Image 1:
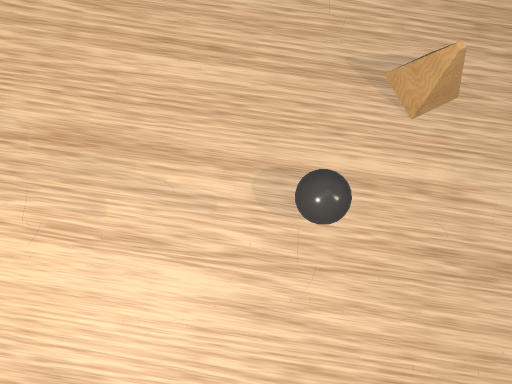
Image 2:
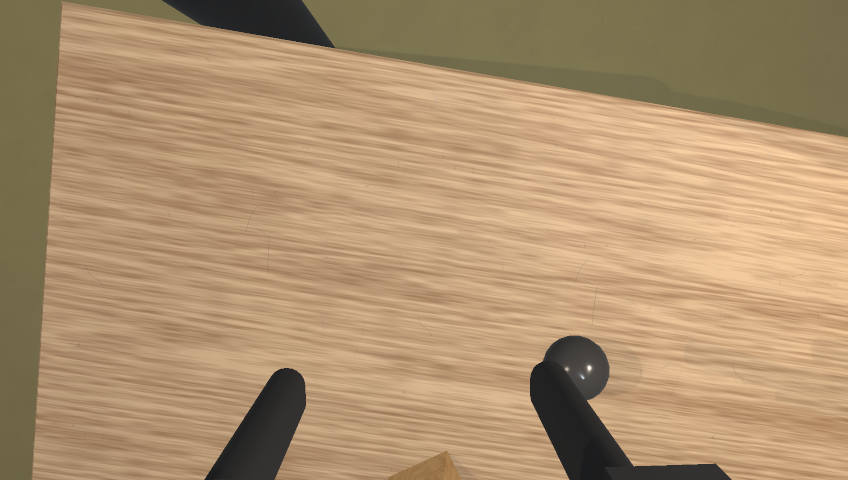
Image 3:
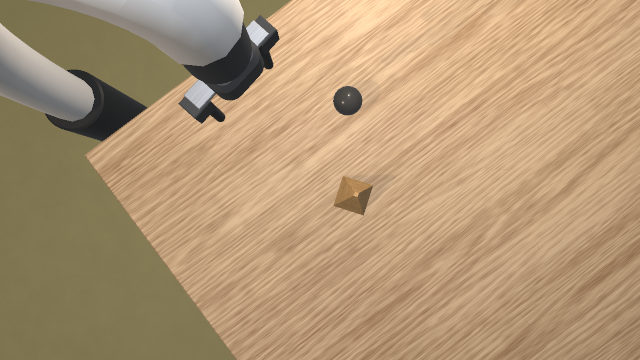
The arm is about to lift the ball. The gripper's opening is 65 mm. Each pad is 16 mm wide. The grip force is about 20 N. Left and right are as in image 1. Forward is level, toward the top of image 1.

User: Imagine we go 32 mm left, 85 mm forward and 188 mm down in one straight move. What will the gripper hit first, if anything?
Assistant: Nothing
